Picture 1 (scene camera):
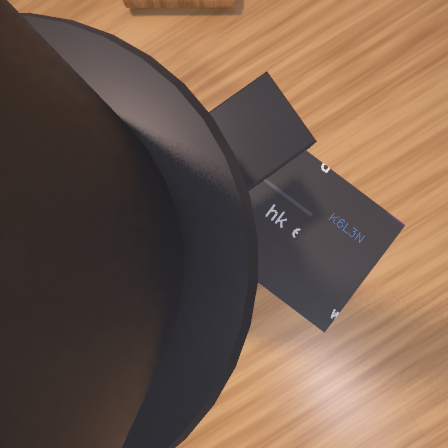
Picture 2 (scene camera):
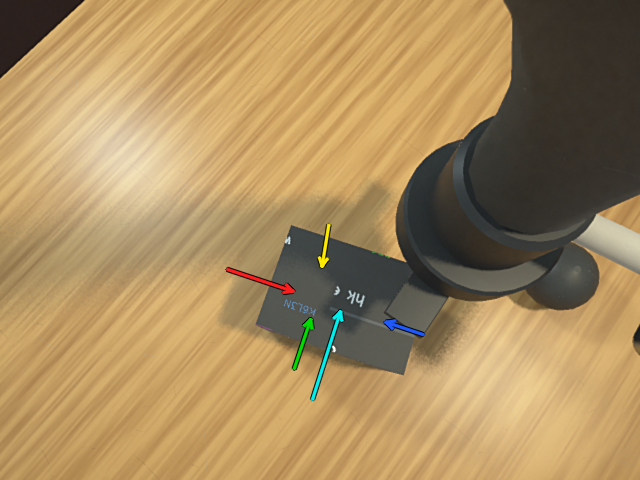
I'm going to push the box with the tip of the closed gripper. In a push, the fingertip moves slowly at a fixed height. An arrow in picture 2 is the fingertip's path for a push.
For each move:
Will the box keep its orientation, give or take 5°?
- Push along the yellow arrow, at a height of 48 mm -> No.
